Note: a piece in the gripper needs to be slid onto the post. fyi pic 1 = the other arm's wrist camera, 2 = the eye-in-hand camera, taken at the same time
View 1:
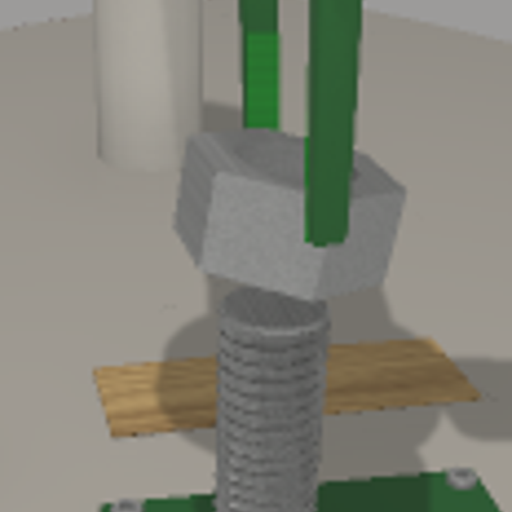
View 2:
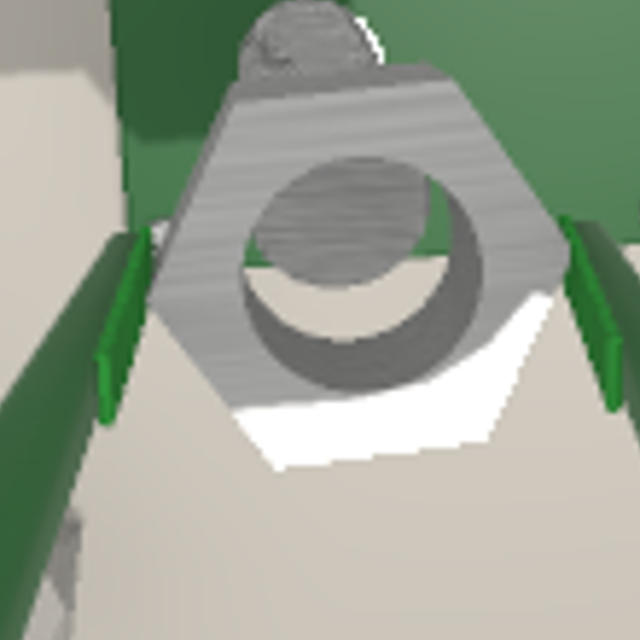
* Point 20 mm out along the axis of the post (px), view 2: (355, 277)

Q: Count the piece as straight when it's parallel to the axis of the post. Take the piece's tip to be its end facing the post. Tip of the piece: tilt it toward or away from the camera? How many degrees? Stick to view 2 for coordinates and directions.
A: Toward, 9°

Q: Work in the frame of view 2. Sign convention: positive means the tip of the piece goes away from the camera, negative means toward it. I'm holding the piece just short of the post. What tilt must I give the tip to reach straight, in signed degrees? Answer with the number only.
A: -9

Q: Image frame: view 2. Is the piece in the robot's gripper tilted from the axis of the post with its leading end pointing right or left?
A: Left
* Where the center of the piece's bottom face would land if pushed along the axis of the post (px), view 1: (274, 305)
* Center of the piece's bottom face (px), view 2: (345, 235)
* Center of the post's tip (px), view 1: (274, 305)
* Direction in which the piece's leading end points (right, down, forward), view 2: [-0.12, -0.15, 0.98]
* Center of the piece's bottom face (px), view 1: (277, 255)
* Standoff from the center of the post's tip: 9.4 mm
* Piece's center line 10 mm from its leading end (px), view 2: (355, 258)
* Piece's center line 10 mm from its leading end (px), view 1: (288, 200)
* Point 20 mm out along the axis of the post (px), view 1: (279, 196)
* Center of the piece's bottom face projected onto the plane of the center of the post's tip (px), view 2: (338, 203)
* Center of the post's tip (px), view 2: (338, 203)
